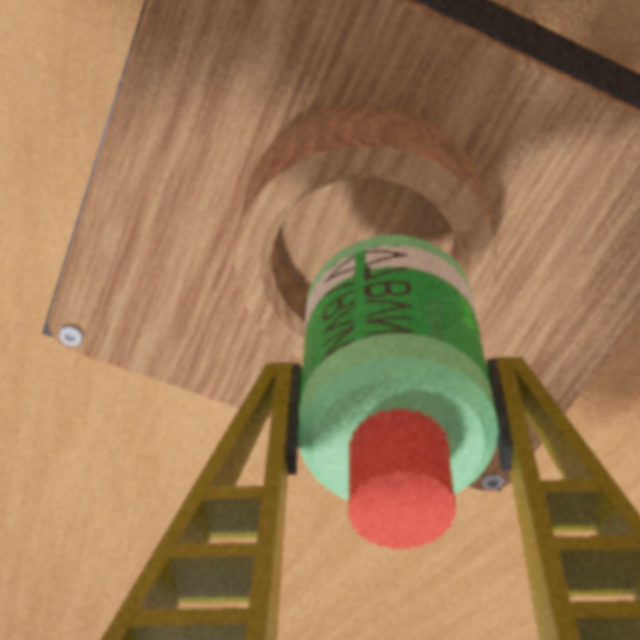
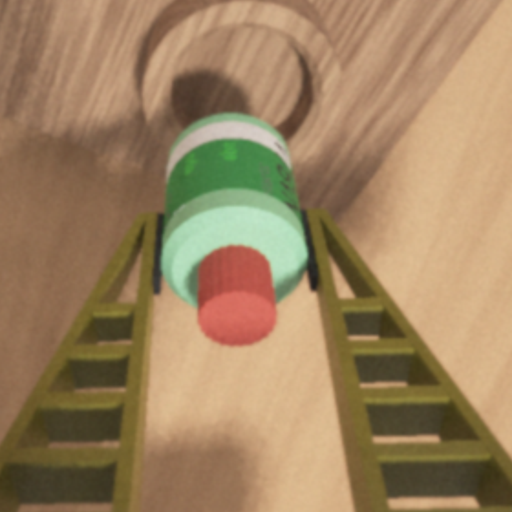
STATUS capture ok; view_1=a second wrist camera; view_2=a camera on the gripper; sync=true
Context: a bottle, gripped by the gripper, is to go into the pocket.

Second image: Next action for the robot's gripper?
Shift the bottle 4.2 mm right and 4.8 mm towards the camera. Then slide it straight in.
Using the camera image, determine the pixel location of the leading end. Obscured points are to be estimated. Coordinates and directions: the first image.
(389, 302)
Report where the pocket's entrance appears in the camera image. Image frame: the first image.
(365, 270)
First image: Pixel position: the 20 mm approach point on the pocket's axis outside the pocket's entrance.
(366, 333)
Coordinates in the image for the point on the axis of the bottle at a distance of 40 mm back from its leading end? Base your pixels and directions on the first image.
(399, 468)
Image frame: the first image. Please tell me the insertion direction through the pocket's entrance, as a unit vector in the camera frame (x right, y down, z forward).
[0.00, -0.62, 0.78]
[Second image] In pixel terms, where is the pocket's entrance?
(242, 100)
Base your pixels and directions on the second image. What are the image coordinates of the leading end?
(228, 162)
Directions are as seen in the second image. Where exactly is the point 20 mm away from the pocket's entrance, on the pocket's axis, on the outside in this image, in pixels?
(246, 144)
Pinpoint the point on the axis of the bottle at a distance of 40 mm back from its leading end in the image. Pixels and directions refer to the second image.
(235, 288)
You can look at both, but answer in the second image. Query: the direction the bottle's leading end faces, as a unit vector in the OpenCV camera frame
[0.00, -0.63, 0.77]
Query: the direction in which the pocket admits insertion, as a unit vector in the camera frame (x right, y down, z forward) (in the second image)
[0.00, -0.63, 0.78]
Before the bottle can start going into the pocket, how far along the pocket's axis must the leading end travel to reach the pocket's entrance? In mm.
18.9 mm
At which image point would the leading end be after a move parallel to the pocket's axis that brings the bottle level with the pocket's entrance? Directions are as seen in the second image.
(226, 119)
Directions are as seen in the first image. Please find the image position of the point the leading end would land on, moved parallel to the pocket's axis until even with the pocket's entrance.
(386, 244)
